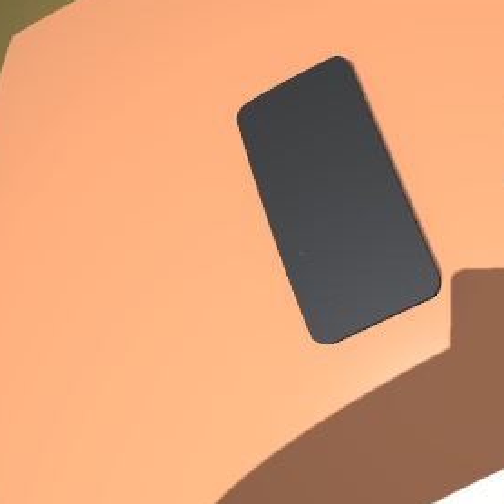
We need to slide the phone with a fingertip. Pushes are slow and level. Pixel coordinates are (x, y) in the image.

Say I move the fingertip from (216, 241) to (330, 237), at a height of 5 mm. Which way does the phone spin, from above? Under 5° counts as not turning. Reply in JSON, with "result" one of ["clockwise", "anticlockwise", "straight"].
{"result": "anticlockwise"}
